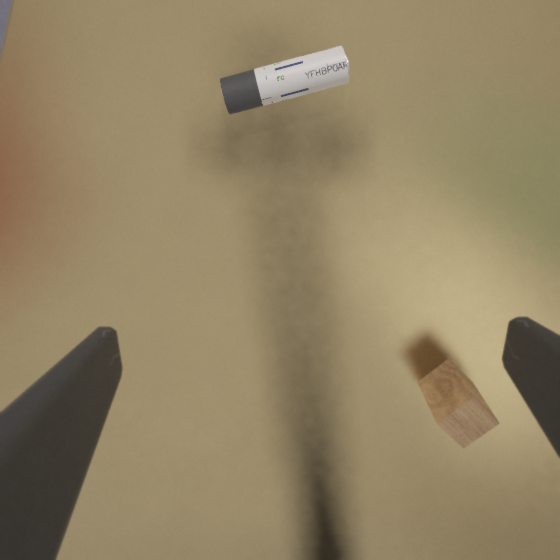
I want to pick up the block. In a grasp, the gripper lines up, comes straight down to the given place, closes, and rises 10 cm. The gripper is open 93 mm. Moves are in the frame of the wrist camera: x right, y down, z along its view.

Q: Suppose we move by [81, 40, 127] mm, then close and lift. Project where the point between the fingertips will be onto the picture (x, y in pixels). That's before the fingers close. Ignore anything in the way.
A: [461, 392]

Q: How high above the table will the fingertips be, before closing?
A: 21 mm

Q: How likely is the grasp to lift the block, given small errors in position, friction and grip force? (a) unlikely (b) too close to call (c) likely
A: b

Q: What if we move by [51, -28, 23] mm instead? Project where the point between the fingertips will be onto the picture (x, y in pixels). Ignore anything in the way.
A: [484, 237]

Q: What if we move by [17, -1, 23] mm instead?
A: [368, 333]
